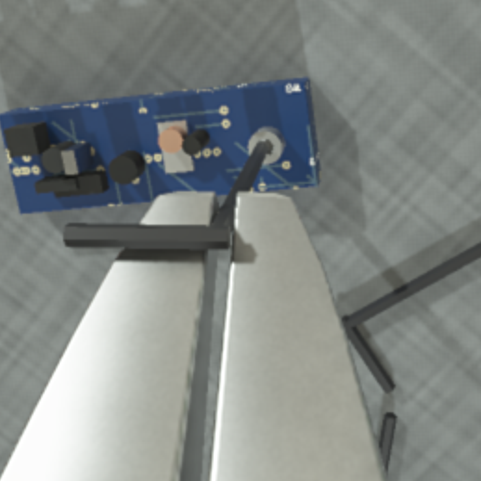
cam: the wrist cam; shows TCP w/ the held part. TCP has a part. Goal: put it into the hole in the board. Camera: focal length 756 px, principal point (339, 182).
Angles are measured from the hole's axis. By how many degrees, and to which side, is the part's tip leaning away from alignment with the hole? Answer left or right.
3 degrees, left
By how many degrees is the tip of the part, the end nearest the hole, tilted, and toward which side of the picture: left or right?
3° to the left
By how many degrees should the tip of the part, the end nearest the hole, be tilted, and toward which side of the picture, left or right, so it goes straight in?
3° to the right
